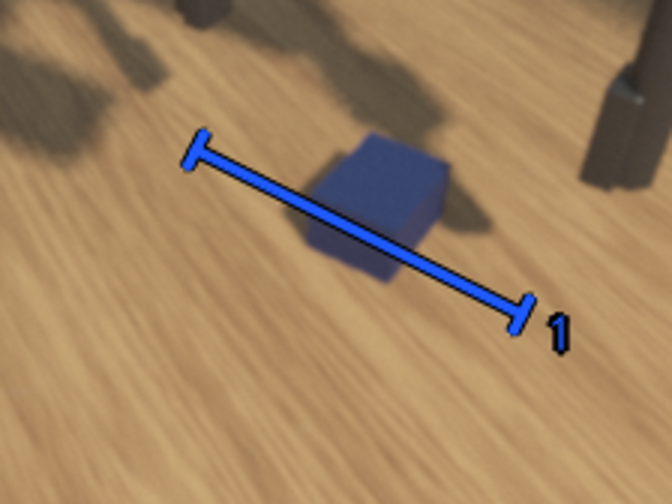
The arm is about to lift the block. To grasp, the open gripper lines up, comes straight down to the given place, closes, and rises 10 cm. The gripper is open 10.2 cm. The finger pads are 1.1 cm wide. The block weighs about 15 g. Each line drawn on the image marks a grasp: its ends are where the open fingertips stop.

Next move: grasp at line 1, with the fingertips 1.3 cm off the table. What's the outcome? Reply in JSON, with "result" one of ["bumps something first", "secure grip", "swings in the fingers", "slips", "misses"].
{"result": "secure grip"}
